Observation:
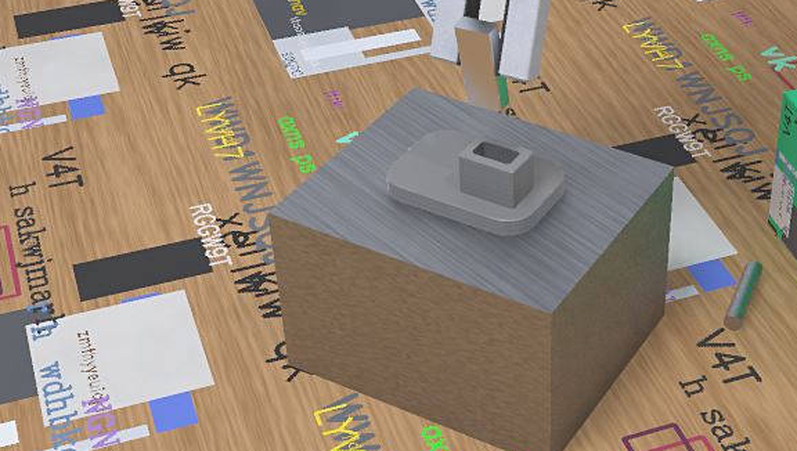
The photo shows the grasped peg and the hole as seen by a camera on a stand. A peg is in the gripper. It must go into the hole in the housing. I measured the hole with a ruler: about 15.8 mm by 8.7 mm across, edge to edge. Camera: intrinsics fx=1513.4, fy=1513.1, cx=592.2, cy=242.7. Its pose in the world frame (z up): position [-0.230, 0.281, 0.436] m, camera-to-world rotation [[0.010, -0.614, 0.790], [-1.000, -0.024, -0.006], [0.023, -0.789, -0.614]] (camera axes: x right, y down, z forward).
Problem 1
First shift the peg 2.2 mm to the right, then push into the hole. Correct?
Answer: No. Tilt the peg's upper end 7 degrees to the right and 3 degrees further from the camera, pivoting on its tip. Then make that move, and guide it straight in.
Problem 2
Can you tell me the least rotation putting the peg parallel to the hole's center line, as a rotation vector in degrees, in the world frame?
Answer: [6, 3, 0]
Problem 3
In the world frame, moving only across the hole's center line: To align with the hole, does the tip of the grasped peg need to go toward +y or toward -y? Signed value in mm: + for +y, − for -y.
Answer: -2.2
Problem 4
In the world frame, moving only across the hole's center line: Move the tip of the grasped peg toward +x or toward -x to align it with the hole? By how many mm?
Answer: +x, 0.4 mm
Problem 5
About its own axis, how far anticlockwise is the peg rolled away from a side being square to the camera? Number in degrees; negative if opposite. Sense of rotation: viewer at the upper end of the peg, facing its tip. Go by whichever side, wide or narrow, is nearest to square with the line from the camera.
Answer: -36
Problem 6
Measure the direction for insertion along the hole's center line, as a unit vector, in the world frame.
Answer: [0.00, 0.00, -1.00]
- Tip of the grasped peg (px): [488, 102]
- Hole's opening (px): [496, 152]
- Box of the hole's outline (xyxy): [470, 140, 521, 165]
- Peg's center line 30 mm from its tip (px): [476, 29]
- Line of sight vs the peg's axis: 55 degrees
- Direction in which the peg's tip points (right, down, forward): [0.09, 0.75, 0.66]
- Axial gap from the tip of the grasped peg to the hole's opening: 21.3 mm
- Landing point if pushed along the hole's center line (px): [489, 153]
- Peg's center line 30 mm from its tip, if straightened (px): [486, 26]
